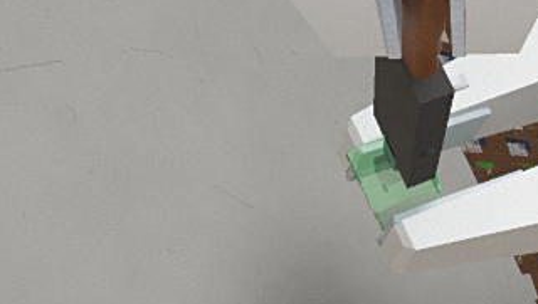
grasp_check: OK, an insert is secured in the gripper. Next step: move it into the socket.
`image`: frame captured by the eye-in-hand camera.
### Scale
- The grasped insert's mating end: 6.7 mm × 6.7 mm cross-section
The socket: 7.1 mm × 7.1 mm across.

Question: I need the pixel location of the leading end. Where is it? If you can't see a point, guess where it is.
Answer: [402, 155]
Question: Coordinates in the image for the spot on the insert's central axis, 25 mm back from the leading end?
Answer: [409, 104]
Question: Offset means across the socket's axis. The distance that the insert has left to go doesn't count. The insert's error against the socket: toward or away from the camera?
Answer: Toward
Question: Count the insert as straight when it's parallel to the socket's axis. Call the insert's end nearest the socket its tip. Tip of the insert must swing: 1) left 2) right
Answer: 2
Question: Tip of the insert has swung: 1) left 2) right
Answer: 1
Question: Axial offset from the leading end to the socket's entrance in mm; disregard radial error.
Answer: 11 mm
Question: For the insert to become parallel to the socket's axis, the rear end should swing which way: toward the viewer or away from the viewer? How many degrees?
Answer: 1 deg toward
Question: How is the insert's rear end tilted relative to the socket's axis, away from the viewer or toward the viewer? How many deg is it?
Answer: 1 deg away
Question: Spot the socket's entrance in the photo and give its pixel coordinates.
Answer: [392, 167]
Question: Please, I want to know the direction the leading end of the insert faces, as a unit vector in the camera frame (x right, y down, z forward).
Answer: [-0.09, 0.33, 0.94]
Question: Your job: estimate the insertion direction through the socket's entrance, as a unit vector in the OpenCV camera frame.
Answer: [0.05, 0.28, 0.96]
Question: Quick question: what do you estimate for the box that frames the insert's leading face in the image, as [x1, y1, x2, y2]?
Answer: [385, 140, 419, 171]
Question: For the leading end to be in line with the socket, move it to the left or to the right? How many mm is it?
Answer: 3 mm left
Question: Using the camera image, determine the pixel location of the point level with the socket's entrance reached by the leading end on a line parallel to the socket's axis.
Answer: [407, 172]
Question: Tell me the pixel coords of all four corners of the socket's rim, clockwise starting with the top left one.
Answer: [370, 160], [400, 146], [414, 174], [383, 188]
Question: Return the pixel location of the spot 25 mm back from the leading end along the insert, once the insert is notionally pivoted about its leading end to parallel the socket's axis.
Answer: [389, 111]
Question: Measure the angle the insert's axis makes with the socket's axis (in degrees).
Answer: 8
